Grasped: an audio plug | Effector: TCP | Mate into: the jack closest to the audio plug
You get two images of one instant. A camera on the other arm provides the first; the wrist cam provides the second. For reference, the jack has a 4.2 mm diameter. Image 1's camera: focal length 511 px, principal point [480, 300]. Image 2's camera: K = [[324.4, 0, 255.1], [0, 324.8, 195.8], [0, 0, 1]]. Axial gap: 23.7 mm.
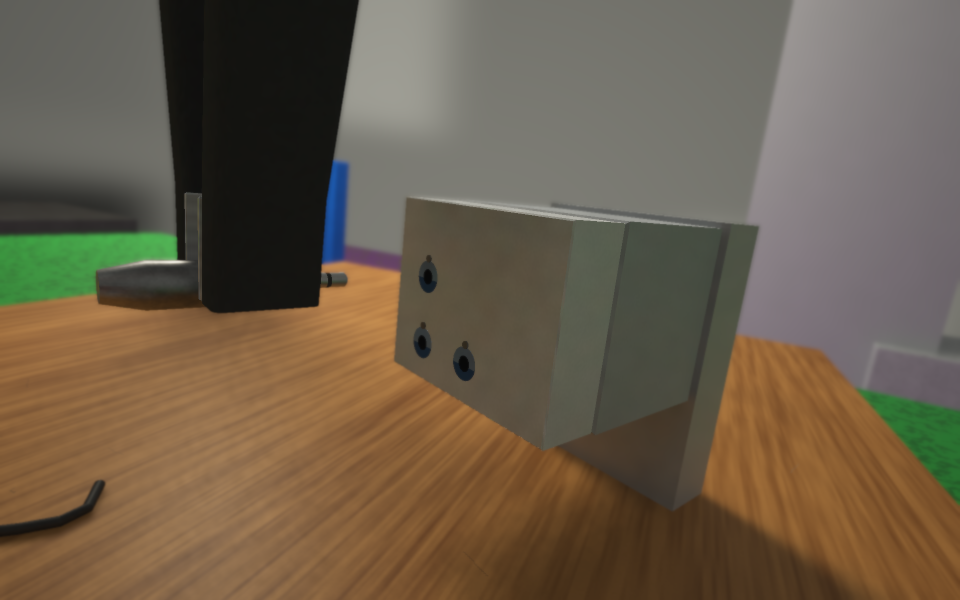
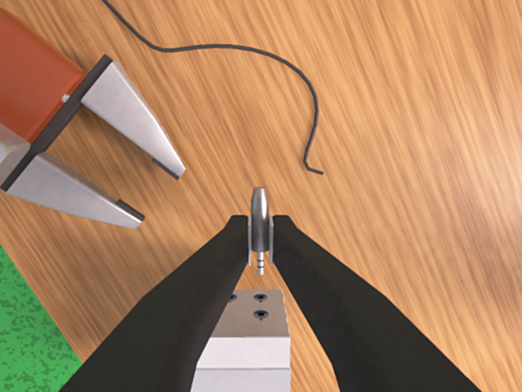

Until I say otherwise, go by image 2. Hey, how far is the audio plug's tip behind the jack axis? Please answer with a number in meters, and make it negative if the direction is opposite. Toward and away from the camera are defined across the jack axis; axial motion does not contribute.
0.0000
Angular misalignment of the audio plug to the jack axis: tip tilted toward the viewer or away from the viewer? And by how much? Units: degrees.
away, 0.2°
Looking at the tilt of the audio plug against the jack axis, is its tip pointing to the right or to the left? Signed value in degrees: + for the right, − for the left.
0.5
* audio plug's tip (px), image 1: [345, 279]
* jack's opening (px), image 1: [428, 276]
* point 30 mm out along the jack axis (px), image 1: [319, 280]
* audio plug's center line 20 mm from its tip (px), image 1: [257, 282]
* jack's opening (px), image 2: [261, 314]
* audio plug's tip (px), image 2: [260, 274]
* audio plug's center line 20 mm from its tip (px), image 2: [260, 238]
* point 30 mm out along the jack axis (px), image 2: [261, 263]
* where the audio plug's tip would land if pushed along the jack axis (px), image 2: [260, 314]
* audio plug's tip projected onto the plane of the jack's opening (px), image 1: [428, 276]
